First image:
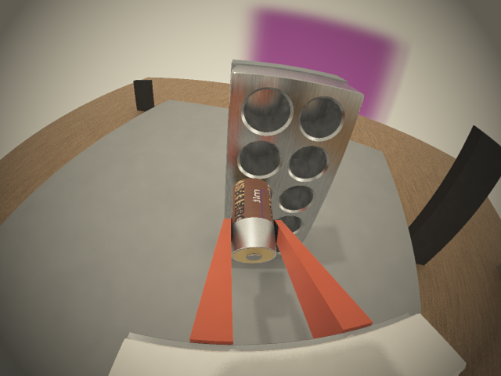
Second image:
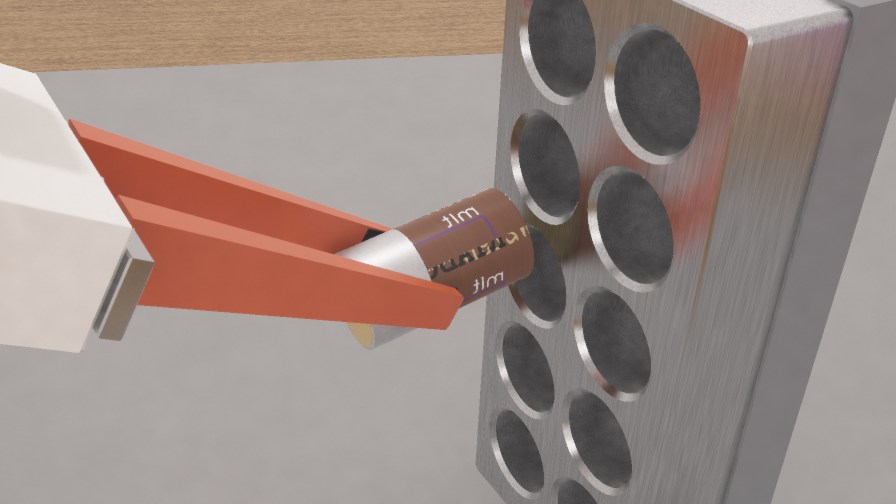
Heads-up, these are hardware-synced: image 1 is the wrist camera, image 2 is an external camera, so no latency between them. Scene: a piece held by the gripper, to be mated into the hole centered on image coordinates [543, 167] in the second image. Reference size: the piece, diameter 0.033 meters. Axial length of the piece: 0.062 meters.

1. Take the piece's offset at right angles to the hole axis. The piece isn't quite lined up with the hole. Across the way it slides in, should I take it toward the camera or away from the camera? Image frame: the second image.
toward

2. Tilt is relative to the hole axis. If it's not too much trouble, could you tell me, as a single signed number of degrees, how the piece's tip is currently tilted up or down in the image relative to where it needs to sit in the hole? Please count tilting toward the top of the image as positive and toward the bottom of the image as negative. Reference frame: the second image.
+6.9°

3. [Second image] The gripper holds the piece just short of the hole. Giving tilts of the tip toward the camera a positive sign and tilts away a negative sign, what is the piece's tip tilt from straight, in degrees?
+4.5°

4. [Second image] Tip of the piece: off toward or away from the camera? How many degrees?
Toward, 4.5°

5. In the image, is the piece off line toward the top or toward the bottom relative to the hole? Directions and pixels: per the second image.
Toward the bottom

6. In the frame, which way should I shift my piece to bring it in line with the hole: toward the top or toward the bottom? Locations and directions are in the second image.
top

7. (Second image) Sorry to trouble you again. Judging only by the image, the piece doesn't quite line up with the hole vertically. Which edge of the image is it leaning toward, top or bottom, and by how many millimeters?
Bottom, 17.6 mm
